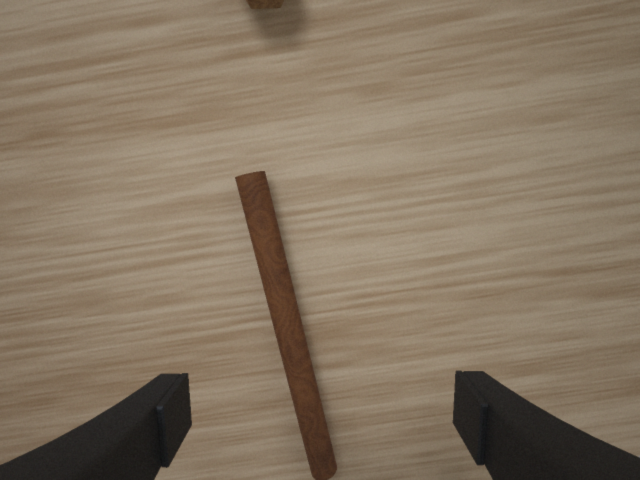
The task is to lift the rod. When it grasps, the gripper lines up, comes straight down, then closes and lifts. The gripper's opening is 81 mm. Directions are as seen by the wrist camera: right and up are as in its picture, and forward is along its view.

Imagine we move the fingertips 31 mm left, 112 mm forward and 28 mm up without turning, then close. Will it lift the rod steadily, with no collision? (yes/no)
no

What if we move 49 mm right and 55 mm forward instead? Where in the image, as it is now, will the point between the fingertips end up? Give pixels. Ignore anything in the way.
[422, 341]
